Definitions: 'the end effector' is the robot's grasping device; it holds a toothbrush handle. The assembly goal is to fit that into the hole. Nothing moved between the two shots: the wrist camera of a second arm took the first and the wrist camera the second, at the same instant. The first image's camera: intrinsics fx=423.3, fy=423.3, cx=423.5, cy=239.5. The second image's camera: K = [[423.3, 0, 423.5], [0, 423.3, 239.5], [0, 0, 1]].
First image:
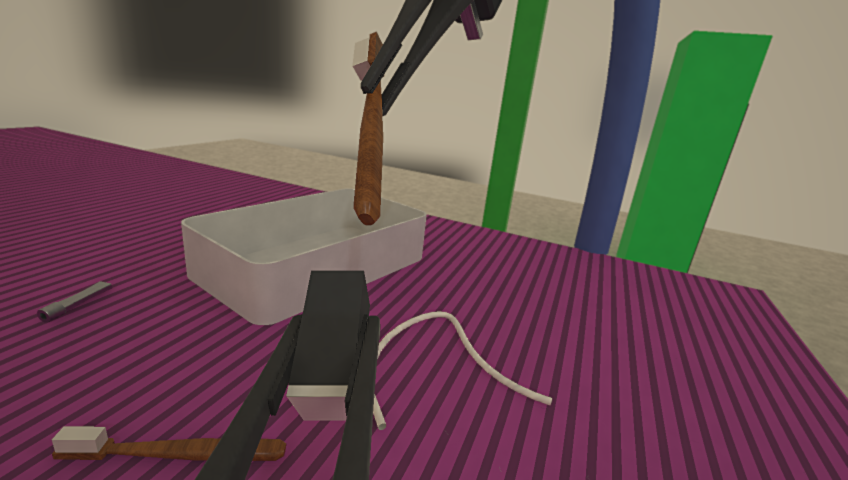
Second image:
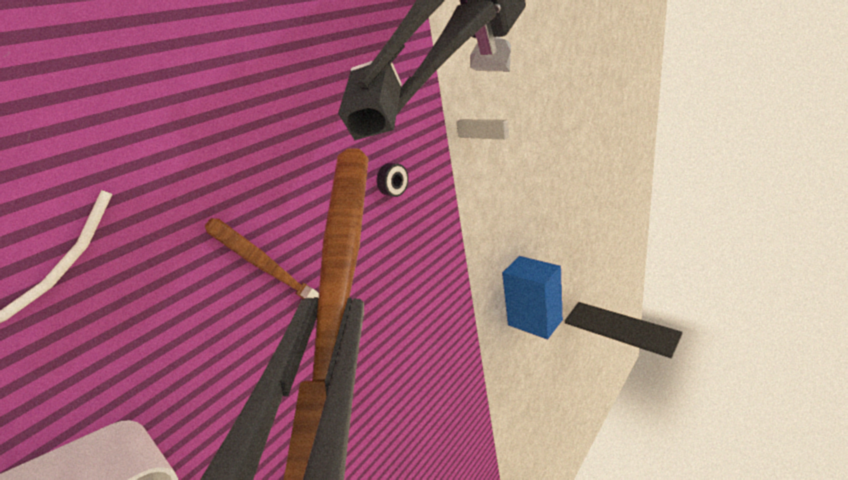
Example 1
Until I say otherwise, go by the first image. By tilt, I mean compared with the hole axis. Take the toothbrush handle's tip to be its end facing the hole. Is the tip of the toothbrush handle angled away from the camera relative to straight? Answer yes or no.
yes
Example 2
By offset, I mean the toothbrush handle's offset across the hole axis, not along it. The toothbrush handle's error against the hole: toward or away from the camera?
Toward
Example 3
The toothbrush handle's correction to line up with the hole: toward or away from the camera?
Away
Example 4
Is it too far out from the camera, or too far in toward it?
Too far in toward the camera, 2.8 mm.
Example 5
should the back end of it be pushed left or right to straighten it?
right
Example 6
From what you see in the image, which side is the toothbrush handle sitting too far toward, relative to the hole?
The right
